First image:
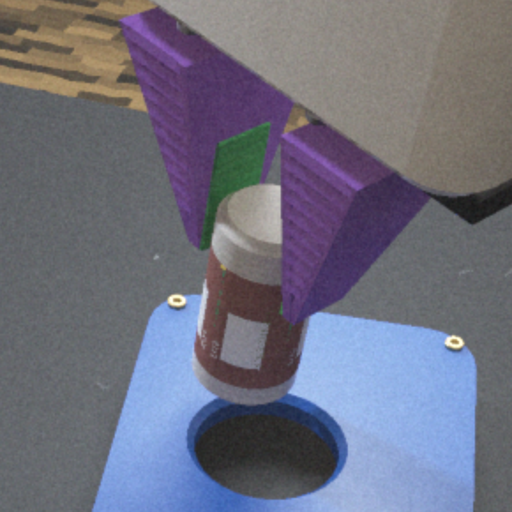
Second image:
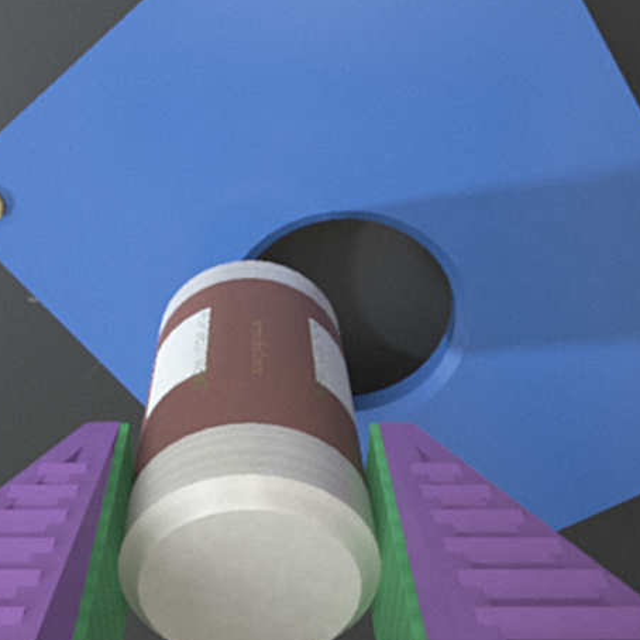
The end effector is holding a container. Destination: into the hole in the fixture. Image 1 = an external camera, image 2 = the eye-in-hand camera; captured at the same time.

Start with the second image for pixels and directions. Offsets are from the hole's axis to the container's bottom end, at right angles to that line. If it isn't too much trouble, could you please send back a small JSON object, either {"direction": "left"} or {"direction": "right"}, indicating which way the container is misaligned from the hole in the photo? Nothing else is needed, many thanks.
{"direction": "left"}
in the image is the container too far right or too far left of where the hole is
too far left
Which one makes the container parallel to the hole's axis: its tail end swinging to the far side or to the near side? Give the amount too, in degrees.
0°
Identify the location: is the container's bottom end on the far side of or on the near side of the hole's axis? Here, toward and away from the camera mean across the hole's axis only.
near side
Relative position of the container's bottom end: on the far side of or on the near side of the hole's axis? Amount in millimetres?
3.3 mm to the near side
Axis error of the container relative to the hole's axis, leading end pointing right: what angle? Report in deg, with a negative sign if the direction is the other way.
-5
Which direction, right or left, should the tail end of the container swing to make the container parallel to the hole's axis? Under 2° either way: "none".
left
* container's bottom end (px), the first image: x=242, y=373
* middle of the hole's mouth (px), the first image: x=267, y=442
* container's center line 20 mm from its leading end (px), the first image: x=256, y=306
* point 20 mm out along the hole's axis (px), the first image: x=276, y=373
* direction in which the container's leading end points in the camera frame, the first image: [-0.14, 0.72, 0.68]
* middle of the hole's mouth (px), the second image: x=343, y=328
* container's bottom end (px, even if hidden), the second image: x=249, y=335
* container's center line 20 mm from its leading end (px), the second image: x=249, y=423
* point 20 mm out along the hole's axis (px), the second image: x=345, y=407
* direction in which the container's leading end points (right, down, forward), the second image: [0.00, -0.56, 0.83]
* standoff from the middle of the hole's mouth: 9.4 mm
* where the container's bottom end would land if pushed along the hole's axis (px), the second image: x=255, y=302
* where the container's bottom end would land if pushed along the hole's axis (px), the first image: x=239, y=405
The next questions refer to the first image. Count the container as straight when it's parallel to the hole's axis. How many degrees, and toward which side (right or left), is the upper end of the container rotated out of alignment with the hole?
4° to the right
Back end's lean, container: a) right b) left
a
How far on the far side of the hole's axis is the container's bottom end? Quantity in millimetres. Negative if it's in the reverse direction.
11.2
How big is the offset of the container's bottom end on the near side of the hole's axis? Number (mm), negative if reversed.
-11.2
